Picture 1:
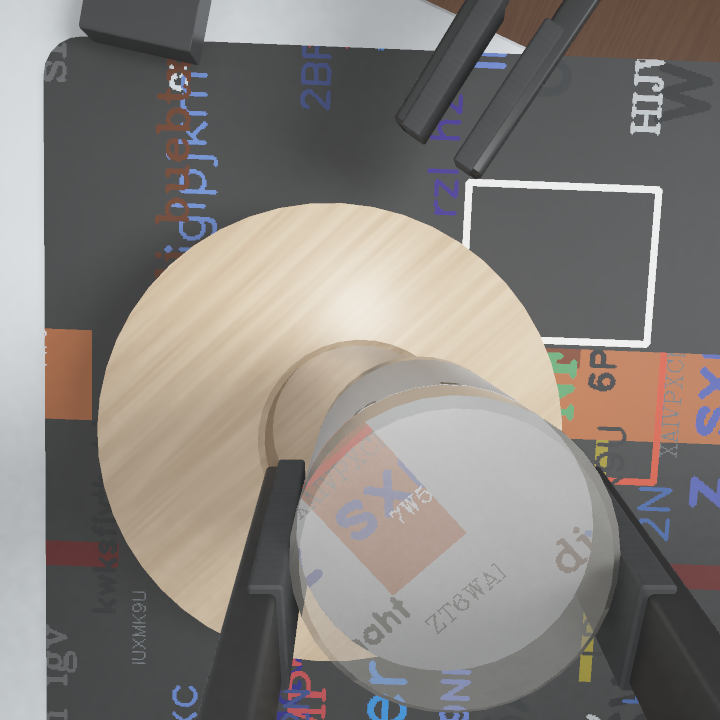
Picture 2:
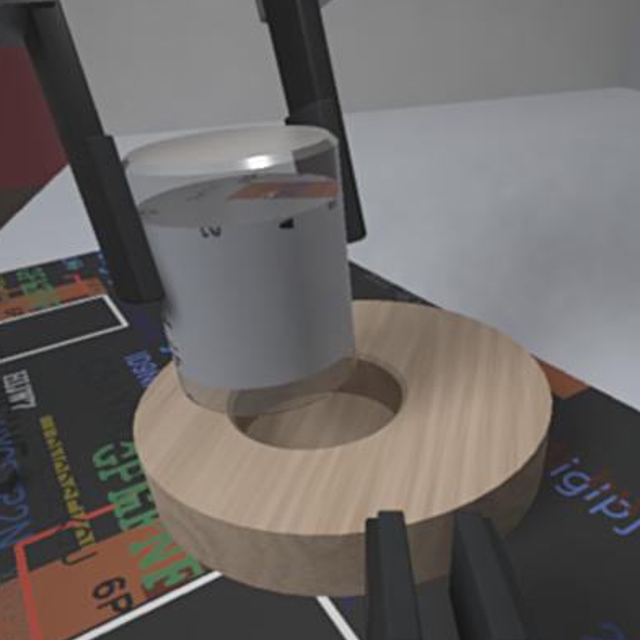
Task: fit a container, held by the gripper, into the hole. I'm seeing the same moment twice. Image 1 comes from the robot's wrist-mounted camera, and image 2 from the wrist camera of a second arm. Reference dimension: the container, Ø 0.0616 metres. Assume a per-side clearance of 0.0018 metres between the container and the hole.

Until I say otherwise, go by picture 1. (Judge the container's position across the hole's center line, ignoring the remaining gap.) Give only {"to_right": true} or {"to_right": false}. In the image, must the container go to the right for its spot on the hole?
{"to_right": false}
